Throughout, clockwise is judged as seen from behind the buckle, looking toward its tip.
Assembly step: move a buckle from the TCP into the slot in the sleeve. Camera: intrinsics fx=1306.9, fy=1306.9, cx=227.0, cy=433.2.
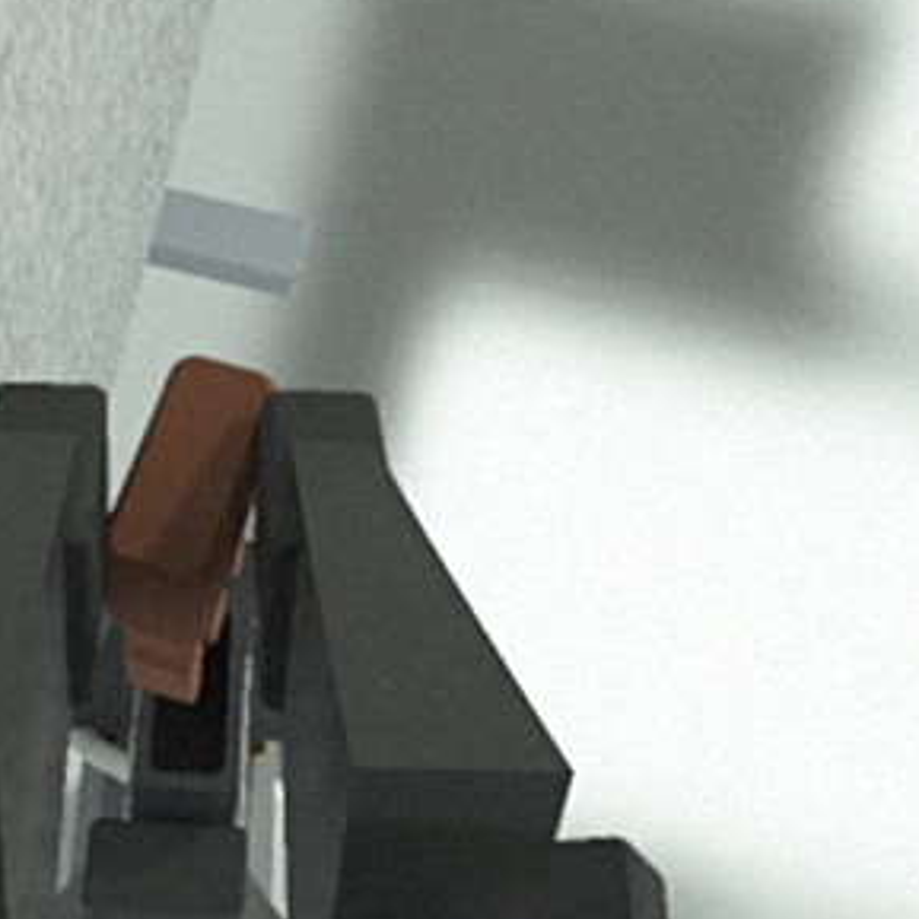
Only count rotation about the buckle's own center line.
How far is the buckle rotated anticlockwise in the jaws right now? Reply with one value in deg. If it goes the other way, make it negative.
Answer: -17

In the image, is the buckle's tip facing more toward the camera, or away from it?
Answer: away

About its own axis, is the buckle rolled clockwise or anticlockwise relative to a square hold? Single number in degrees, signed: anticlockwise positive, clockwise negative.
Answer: -17
